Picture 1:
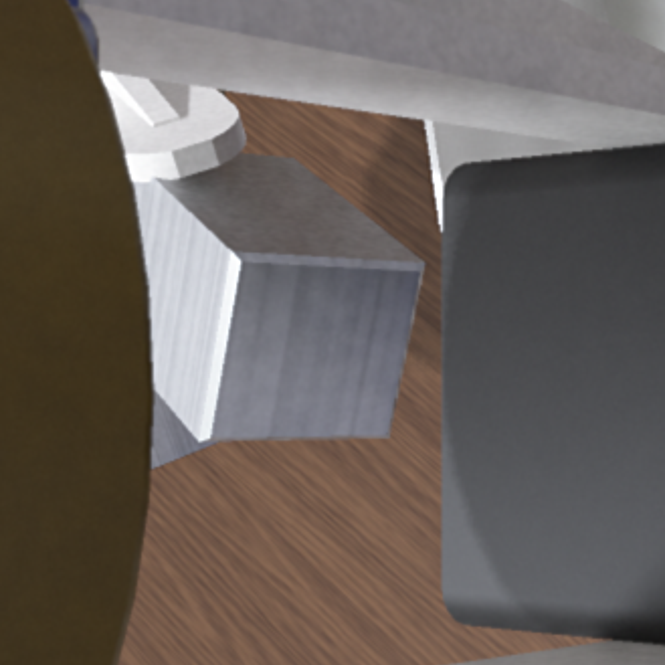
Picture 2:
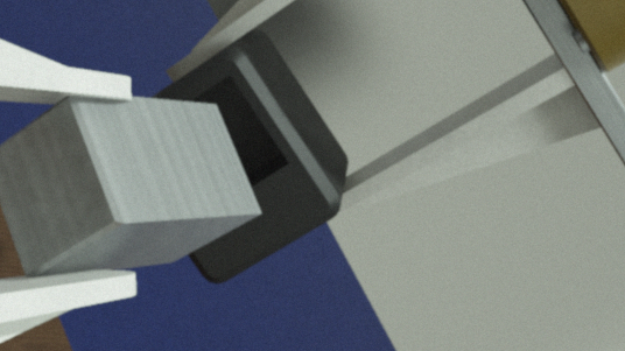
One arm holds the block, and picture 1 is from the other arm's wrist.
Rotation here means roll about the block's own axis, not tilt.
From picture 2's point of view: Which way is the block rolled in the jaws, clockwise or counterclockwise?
counterclockwise
